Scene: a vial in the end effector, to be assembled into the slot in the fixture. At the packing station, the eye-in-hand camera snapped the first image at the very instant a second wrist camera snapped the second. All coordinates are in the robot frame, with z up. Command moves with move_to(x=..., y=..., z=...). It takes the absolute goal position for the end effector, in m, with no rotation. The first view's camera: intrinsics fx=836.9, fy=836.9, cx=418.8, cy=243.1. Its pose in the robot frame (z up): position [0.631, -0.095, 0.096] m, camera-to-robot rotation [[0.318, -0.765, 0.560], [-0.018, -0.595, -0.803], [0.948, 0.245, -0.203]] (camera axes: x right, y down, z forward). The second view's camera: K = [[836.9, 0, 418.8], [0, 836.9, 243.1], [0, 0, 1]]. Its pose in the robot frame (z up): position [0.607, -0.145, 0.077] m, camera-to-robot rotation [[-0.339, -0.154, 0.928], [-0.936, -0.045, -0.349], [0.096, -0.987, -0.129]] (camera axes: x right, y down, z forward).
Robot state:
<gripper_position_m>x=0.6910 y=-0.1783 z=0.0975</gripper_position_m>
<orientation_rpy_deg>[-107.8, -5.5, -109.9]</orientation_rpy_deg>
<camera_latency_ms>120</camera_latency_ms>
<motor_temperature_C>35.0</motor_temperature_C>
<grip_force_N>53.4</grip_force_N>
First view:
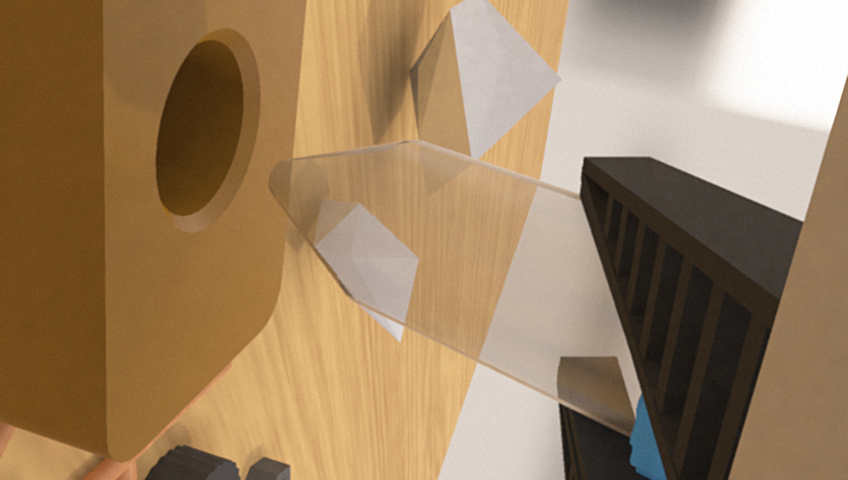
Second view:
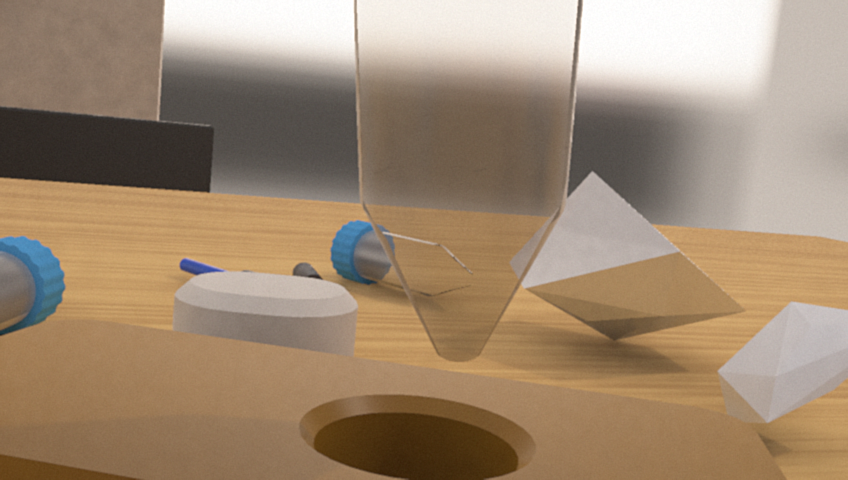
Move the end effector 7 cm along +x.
move_to(x=0.7610, y=-0.1783, z=0.0975)

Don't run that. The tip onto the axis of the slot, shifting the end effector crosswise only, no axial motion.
move_to(x=0.6936, y=-0.1750, z=0.0975)

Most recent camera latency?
120 ms
